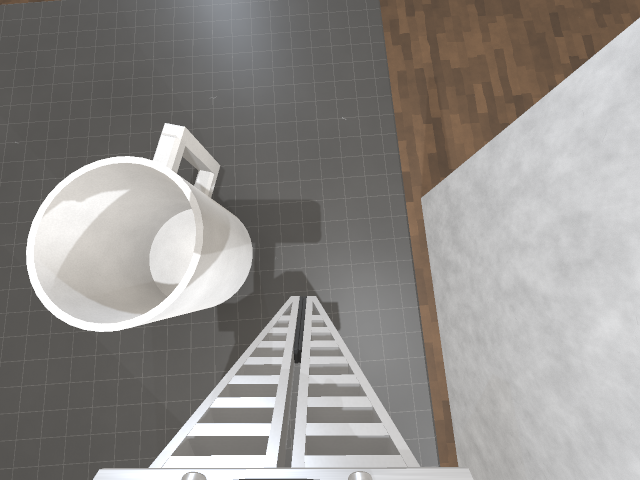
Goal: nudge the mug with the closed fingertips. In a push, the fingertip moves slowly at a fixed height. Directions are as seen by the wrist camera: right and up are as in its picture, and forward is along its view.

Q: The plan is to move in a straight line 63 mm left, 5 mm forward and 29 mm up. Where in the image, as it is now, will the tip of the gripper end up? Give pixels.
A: [185, 244]

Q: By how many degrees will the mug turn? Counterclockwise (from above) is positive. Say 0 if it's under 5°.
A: 0
